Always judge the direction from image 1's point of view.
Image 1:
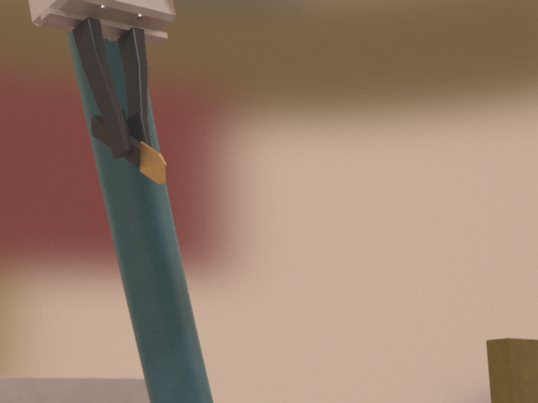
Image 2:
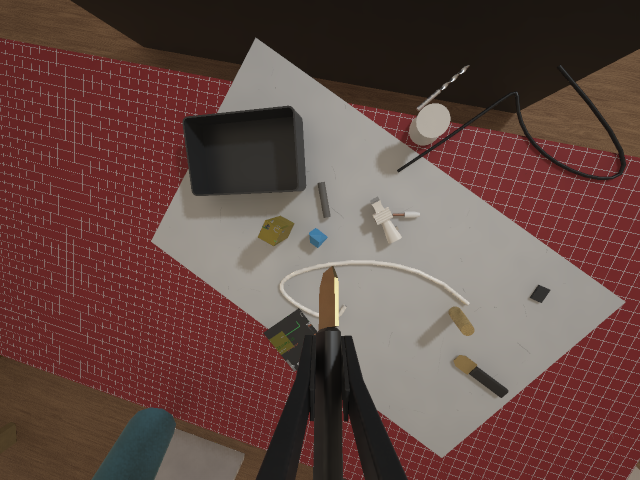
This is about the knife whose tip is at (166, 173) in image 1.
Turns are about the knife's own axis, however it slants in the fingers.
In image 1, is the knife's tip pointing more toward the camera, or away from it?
Toward
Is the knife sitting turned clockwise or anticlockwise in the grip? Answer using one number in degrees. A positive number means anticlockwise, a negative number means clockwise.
19
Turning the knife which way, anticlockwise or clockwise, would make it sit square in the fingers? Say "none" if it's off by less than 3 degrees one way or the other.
Clockwise
